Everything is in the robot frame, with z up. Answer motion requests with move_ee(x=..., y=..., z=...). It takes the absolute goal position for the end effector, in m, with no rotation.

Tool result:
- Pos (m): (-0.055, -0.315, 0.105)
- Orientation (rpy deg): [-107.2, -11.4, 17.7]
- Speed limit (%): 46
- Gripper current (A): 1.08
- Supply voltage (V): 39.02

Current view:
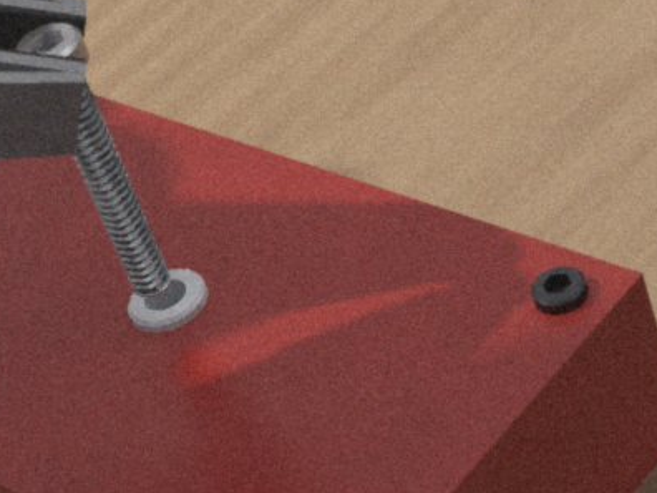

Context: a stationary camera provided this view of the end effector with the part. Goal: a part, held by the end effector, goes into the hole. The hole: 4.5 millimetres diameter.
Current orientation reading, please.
[-107.2, -11.4, 17.7]
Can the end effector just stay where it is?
move_ee(x=-0.055, y=-0.315, z=0.105)
